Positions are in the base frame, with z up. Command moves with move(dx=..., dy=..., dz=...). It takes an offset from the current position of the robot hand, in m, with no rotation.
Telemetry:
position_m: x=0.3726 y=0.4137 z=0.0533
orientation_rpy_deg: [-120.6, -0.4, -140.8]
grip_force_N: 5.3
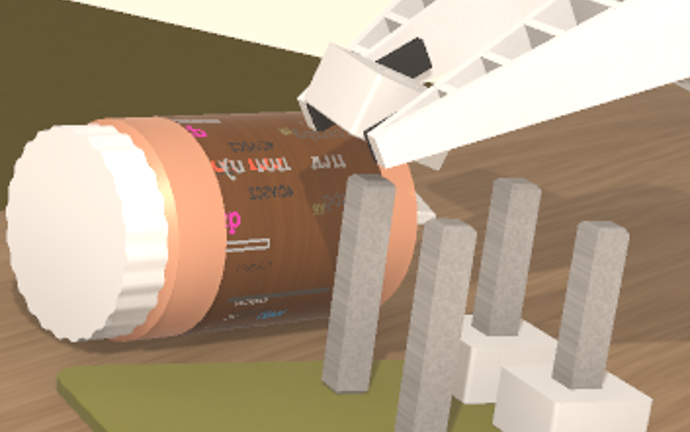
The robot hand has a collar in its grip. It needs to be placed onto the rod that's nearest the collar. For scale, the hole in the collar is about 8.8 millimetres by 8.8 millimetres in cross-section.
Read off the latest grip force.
5.3 N
